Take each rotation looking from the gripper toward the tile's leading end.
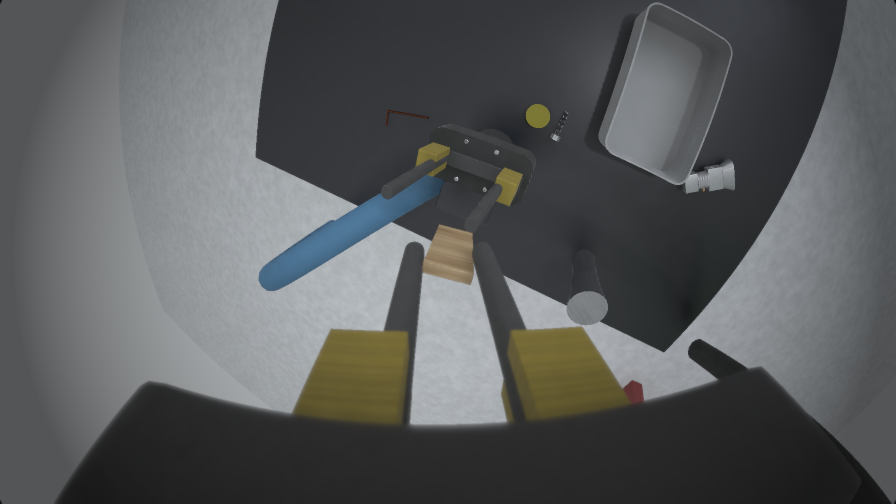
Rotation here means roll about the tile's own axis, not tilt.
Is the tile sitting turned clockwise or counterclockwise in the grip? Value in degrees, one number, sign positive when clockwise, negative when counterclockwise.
13.4
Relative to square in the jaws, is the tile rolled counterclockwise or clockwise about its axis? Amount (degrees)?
Clockwise, 13.4°
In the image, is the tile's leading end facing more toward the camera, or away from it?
Away
